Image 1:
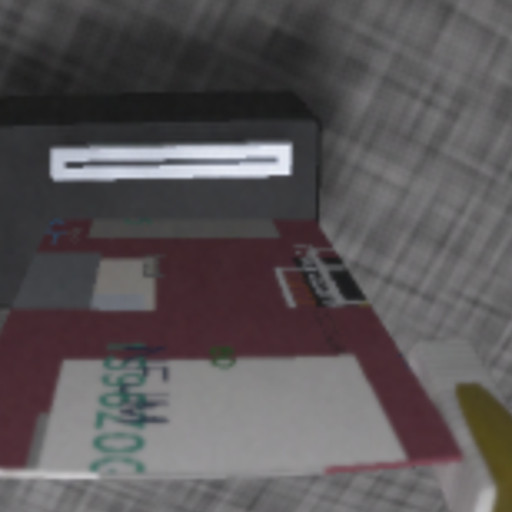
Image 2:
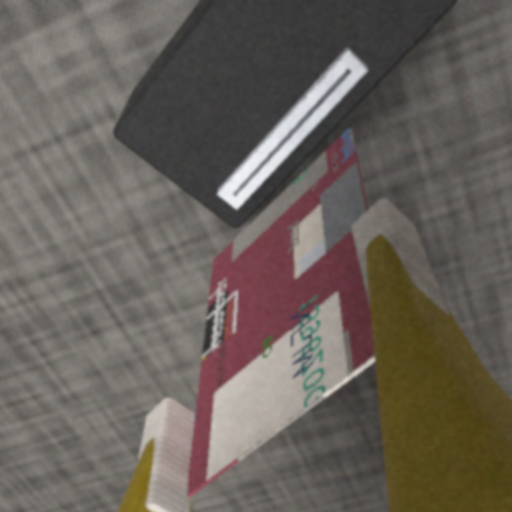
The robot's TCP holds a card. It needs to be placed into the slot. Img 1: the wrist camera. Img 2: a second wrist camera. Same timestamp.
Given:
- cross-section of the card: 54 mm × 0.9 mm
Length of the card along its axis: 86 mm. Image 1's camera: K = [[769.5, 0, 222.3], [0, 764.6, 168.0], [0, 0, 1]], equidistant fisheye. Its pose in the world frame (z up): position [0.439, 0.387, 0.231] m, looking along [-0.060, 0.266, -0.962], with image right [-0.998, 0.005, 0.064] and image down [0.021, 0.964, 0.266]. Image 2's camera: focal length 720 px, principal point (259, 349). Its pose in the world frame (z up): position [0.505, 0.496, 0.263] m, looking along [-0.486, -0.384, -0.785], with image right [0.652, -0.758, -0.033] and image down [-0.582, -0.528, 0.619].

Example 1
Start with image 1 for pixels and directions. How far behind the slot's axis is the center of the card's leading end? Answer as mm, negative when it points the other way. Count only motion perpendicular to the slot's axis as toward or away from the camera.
1.5
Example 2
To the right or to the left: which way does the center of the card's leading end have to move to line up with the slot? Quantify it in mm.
Left, 2.5 mm
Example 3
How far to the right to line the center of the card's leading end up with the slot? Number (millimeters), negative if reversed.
-2.5
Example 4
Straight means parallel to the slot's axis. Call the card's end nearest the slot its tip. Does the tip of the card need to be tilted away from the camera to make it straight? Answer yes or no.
no
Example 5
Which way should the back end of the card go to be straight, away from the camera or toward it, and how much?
Away from the camera, 2.0 degrees.
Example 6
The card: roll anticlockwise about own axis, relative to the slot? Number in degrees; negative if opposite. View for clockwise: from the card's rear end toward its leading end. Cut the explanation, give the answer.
-1.5
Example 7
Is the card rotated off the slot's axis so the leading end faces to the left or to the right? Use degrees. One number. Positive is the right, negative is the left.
-0.8
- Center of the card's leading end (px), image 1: (183, 221)
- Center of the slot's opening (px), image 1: (171, 162)
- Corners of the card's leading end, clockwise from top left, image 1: (58, 219), (308, 219), (308, 223), (58, 223)
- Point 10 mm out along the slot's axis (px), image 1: (171, 173)
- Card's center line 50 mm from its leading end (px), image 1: (193, 326)
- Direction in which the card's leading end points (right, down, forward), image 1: [-0.08, -0.23, 0.97]
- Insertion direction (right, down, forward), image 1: [-0.06, -0.27, 0.96]
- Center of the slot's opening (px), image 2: (288, 136)
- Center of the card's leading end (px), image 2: (278, 198)
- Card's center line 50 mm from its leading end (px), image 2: (279, 309)
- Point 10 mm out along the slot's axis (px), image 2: (288, 149)
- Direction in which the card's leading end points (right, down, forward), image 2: [0.01, -0.64, 0.76]
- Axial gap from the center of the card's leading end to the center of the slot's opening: 41.6 mm
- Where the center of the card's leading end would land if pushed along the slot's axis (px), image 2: (279, 139)
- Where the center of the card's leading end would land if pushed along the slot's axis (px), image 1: (181, 167)
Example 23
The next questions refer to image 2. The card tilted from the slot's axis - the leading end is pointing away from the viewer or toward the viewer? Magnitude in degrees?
Toward, 1.9°
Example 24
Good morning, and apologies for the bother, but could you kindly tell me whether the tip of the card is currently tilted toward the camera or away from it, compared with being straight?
Toward
